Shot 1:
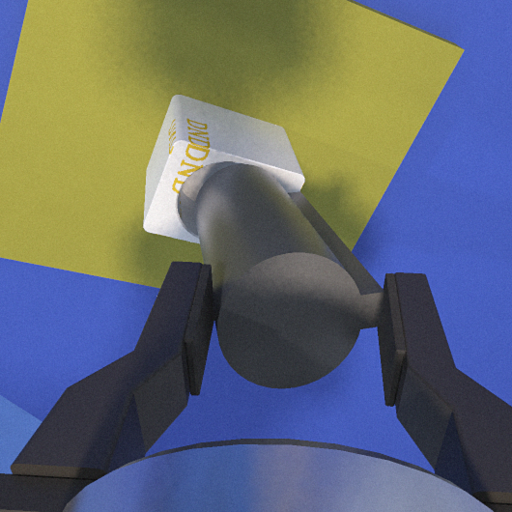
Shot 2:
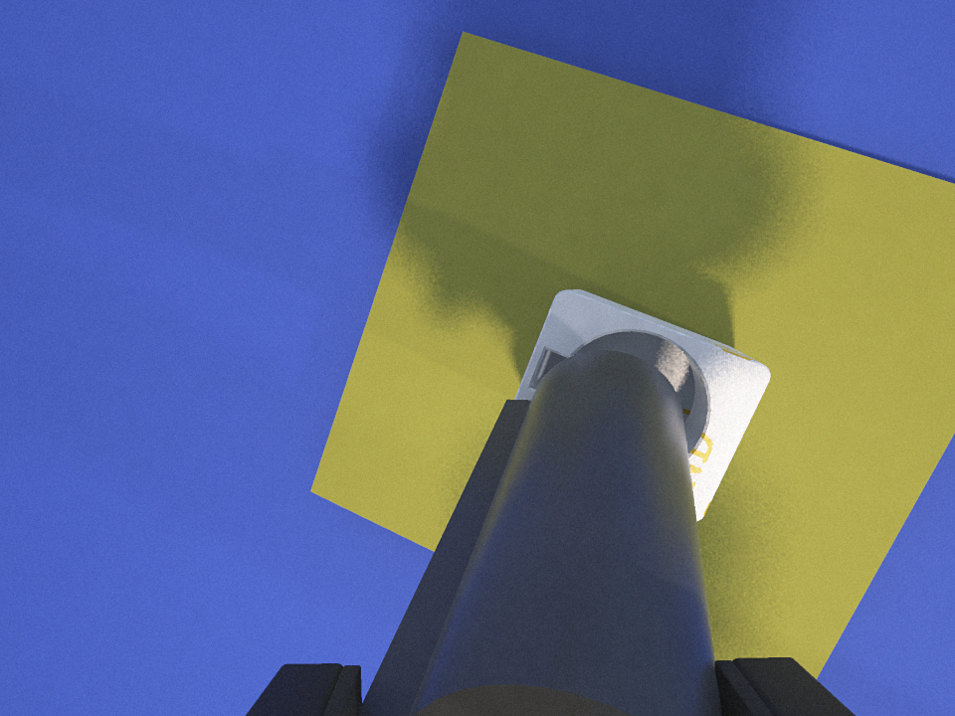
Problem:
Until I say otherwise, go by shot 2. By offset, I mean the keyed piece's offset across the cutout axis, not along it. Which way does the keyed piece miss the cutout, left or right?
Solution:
left
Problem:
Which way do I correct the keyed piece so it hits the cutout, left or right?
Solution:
right
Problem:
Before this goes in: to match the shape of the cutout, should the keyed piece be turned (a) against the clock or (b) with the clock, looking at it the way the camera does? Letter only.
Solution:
b
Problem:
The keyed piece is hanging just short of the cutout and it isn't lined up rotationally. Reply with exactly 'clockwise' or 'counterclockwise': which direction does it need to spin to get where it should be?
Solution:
clockwise
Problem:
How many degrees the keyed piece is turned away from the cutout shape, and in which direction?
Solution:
22° counterclockwise
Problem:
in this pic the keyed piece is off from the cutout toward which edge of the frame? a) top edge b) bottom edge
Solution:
b
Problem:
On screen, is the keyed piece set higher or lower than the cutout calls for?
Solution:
lower
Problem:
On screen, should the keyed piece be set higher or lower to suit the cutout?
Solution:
higher
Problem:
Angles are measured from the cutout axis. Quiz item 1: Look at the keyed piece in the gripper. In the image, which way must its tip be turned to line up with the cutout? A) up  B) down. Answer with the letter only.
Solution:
B
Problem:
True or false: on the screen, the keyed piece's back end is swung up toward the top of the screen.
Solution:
False
